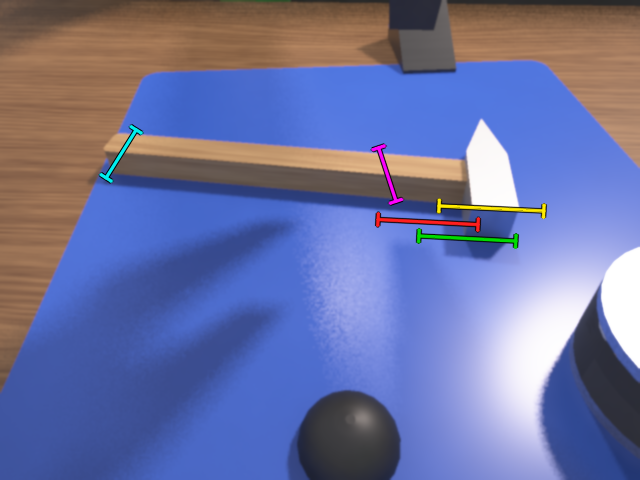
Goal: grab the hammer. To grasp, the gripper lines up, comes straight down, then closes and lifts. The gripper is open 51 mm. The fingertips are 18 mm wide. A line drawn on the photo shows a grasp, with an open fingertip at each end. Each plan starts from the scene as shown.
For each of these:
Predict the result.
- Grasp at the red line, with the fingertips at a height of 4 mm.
A finger hits the hammer on the way in.
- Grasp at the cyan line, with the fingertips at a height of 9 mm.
It swings in the fingers, since they grip too far from its center of mass.
